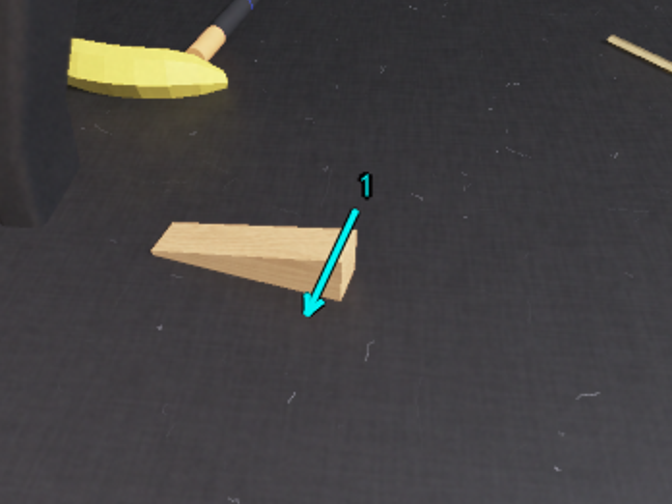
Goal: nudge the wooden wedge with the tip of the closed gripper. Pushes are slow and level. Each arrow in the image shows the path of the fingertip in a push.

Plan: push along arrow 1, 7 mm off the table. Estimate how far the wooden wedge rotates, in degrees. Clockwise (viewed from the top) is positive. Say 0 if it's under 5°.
51
